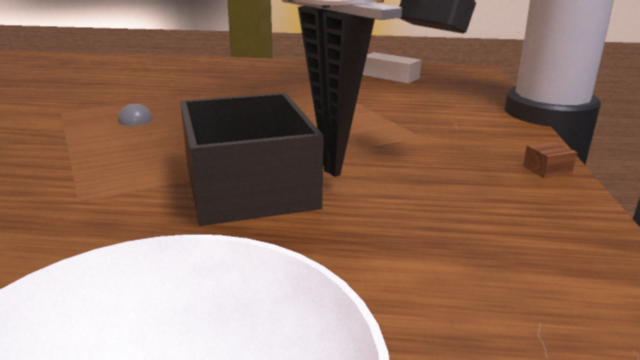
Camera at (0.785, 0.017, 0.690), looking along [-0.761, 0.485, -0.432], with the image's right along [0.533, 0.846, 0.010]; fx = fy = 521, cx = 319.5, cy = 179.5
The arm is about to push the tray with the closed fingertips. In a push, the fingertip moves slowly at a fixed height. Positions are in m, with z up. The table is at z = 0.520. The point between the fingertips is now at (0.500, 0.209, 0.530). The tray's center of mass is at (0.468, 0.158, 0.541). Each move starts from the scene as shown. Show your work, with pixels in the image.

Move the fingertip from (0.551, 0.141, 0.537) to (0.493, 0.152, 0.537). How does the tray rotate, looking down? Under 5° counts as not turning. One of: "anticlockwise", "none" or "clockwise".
Center of mass: (247, 158)
Path: (282, 220) to (255, 179)
Looking along the push, its line passes 0.001 m left of the center of mass.
That leaves almost no lever to turn it.
Answer: none

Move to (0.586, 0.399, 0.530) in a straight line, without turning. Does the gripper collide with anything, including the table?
Path of the gripper's tip: (332, 173) to (596, 160)
Height above the table: 0.010 m to 0.010 m
After 0.157 m, a finger hits the block at (547, 156).
Answer: Yes

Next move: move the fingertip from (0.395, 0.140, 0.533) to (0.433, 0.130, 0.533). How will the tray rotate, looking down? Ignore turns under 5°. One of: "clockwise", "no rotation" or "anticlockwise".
Center of mass: (247, 158)
Path: (190, 142) to (194, 160)
Looking along the push, its line passes 0.036 m right of the center of mass.
Pushing on the right turns it counterclockwise.
Answer: anticlockwise
